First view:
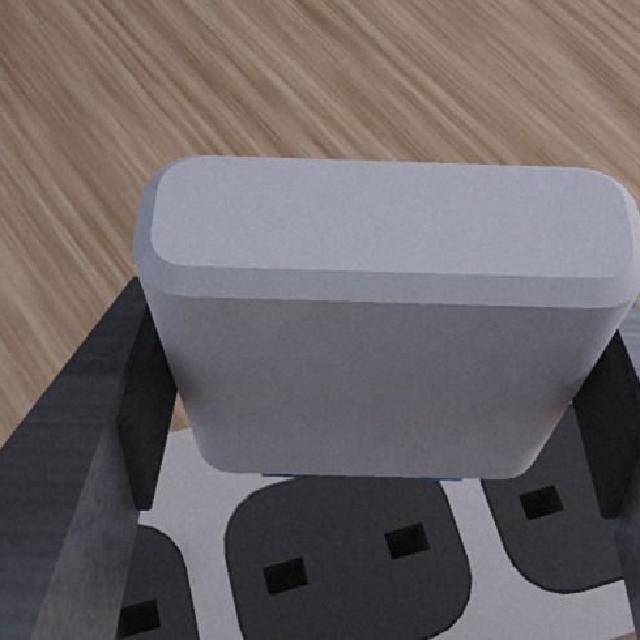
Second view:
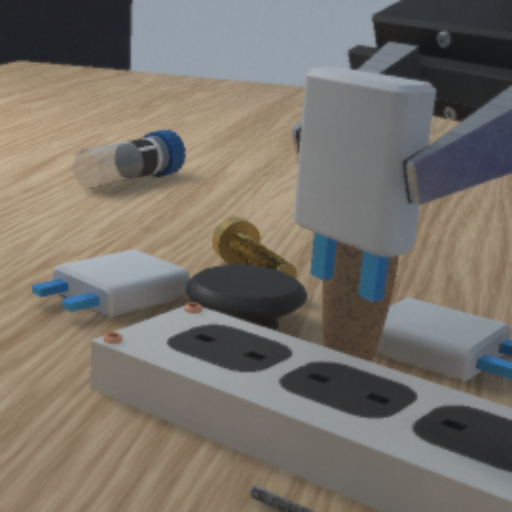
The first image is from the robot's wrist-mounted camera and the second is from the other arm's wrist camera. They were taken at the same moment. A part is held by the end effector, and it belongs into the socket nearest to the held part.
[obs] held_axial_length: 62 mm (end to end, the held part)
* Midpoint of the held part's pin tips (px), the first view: x=361, y=466
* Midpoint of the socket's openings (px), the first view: x=347, y=558
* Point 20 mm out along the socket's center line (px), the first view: x=349, y=529
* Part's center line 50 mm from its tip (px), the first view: x=384, y=291
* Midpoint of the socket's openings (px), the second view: x=347, y=388
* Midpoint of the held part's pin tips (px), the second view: x=345, y=287
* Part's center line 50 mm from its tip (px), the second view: x=363, y=120
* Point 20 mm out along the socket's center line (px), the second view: x=355, y=330
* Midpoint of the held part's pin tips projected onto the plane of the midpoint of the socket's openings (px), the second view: x=332, y=389
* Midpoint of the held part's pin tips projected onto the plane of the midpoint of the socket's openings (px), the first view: x=355, y=527

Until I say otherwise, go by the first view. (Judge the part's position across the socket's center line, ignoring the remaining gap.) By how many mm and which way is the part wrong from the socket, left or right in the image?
1.5 mm right

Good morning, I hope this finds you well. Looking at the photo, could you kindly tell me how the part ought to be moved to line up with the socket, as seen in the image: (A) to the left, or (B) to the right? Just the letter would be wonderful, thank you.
A

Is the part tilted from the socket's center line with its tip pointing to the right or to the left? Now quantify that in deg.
0°

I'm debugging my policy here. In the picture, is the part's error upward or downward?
Upward

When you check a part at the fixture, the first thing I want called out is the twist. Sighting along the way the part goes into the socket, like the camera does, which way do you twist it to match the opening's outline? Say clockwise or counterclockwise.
counterclockwise

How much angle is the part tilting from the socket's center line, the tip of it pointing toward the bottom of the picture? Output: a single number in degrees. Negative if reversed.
1
